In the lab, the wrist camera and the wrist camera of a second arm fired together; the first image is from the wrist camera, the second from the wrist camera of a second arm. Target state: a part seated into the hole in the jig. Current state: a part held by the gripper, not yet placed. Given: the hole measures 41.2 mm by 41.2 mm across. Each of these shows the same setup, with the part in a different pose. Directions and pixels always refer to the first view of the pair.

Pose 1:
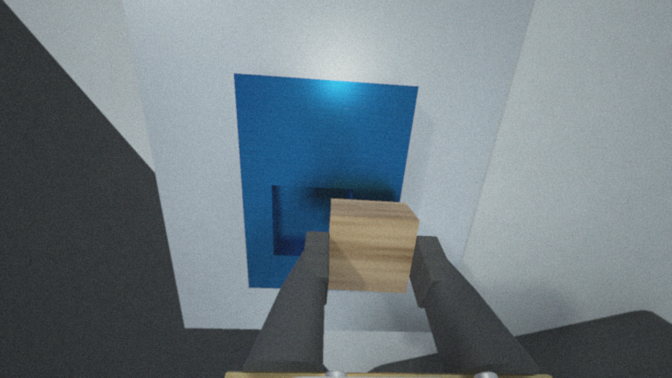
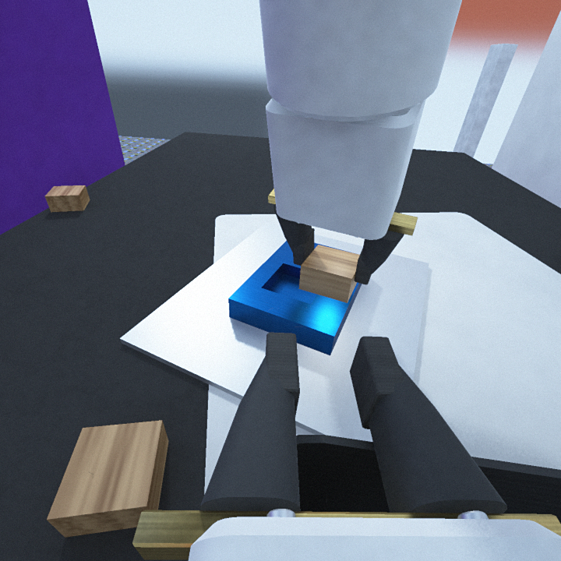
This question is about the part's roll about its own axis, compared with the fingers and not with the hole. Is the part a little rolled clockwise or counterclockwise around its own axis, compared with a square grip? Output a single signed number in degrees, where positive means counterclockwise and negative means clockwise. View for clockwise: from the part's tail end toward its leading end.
0
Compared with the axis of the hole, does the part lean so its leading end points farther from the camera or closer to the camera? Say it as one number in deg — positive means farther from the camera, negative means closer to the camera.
2

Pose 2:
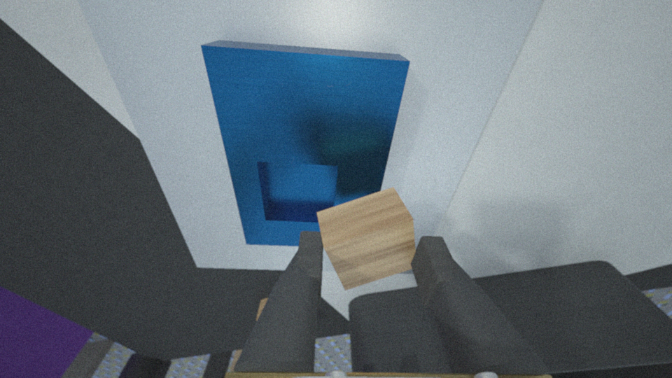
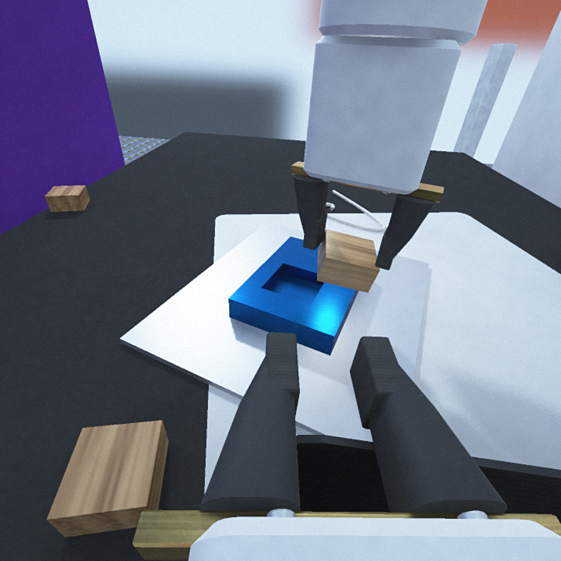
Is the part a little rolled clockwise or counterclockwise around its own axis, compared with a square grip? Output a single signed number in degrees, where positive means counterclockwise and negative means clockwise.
19
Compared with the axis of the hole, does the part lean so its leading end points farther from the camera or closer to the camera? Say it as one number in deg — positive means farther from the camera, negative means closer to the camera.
-2

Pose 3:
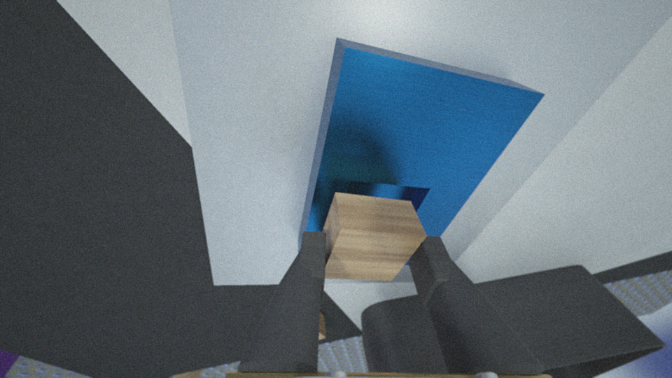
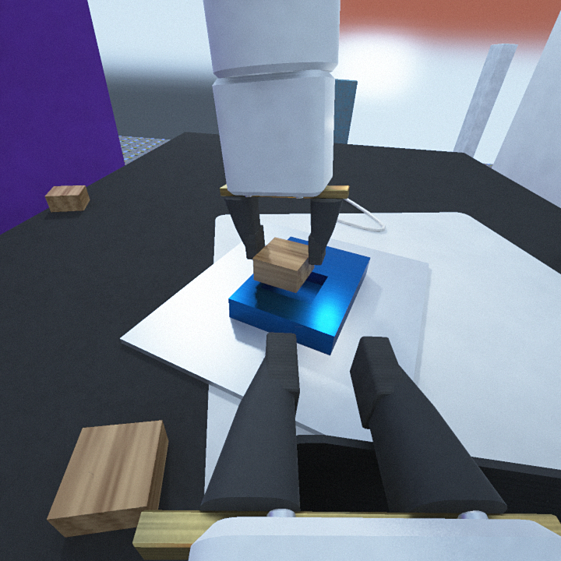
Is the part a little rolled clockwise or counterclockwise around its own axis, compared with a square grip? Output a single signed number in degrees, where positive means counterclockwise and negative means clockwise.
-10
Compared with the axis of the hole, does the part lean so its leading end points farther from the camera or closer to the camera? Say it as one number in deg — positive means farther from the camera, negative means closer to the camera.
-2

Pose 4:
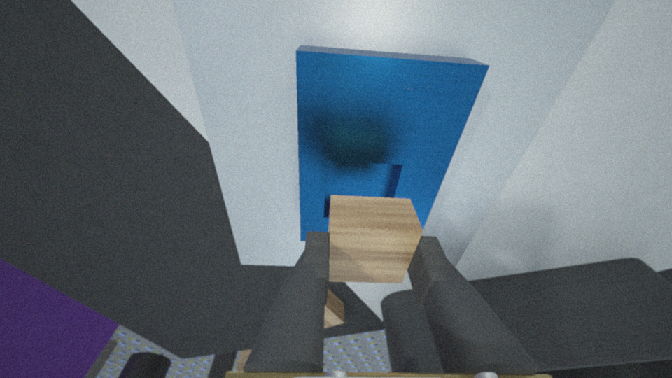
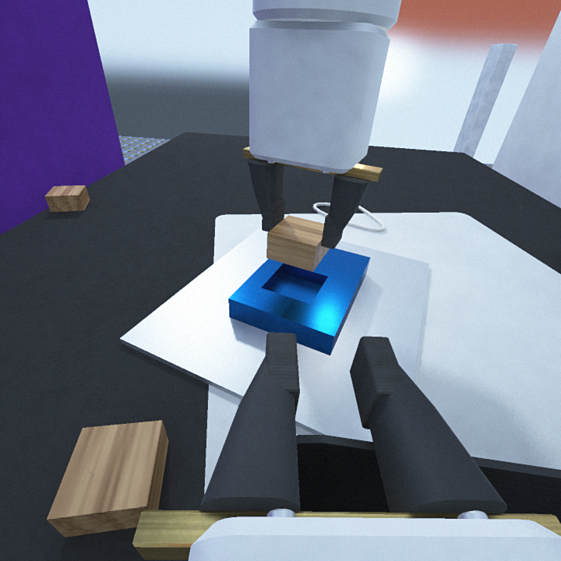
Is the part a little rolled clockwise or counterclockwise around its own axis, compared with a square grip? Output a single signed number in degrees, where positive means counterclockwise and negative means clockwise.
0
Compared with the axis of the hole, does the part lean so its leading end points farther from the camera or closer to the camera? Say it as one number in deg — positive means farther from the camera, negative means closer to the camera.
0
